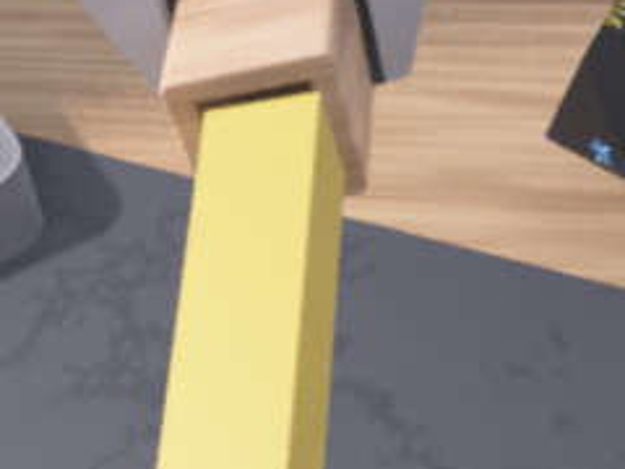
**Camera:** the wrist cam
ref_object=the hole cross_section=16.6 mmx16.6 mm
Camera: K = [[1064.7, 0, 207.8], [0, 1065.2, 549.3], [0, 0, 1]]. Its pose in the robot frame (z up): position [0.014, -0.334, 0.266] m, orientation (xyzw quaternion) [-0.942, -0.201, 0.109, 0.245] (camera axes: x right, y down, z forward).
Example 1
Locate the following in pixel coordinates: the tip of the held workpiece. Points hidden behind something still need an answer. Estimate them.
[277, 140]
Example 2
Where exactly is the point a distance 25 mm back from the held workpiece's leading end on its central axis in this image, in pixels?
[262, 290]
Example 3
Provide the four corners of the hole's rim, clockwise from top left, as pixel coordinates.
[193, 105], [309, 83], [335, 177], [229, 195]
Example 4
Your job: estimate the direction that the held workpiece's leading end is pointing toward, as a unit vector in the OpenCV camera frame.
[0.10, -0.93, 0.35]
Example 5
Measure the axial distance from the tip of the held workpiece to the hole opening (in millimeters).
2.6
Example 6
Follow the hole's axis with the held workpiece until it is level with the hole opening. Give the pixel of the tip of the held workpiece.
[279, 127]
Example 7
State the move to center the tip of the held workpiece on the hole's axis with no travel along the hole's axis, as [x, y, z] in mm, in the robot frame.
[-1.9, -0.6, -2.6]
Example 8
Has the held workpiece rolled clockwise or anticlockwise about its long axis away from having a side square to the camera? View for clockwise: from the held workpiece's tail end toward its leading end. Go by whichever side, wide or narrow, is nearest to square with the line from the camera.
Anticlockwise
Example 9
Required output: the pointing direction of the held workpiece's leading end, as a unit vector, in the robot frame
[-0.32, 0.94, 0.16]
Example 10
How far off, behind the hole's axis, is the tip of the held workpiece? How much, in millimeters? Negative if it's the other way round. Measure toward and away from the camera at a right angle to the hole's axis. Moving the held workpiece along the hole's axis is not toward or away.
-2.9
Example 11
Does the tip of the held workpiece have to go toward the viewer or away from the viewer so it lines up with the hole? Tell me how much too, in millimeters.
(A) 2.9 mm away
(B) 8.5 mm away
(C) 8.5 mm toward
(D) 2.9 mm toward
A
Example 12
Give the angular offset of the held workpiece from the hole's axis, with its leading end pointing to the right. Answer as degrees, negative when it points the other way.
-1
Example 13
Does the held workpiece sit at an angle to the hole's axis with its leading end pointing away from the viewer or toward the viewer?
Toward
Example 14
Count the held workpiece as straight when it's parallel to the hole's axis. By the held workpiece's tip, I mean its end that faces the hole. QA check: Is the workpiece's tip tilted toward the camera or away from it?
The tip is tilted 7° toward the camera.
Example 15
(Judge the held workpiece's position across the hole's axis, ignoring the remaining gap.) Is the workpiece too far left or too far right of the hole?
right
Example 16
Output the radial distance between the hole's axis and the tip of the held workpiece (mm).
3.3
